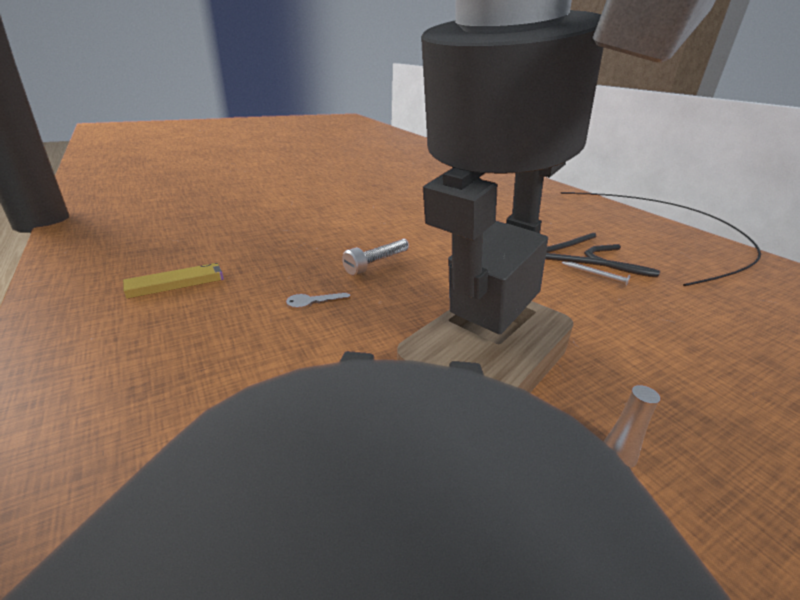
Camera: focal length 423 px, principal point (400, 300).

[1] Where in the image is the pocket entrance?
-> (493, 316)
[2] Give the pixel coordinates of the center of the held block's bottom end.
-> (495, 301)
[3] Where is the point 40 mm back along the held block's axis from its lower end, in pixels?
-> (498, 249)
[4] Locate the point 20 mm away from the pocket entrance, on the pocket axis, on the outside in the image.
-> (497, 290)
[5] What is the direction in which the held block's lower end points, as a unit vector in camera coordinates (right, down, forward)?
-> [0.10, 0.76, 0.64]
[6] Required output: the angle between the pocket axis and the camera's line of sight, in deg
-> 58°
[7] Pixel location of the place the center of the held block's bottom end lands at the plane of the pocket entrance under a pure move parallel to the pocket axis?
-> (492, 320)
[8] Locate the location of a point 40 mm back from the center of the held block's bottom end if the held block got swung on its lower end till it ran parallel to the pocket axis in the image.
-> (505, 244)
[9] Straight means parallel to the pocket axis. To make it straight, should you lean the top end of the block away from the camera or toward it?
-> away
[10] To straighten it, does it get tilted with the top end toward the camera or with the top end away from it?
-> Top away
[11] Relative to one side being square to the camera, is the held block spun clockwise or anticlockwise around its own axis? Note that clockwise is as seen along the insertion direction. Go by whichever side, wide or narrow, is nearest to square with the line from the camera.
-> Clockwise
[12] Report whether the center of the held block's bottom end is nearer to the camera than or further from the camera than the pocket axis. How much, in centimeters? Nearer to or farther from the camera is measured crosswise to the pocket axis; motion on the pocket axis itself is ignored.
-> Nearer, 0.61 cm
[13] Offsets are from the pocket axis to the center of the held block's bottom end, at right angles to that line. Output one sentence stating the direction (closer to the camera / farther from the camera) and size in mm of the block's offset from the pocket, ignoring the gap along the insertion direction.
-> The block is 6.1 mm closer to the camera.
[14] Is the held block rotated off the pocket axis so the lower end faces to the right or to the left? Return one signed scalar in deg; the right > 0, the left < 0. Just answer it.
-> 5
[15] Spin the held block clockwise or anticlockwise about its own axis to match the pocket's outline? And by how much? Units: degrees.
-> Anticlockwise, 1°
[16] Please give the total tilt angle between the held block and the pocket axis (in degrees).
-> 12°
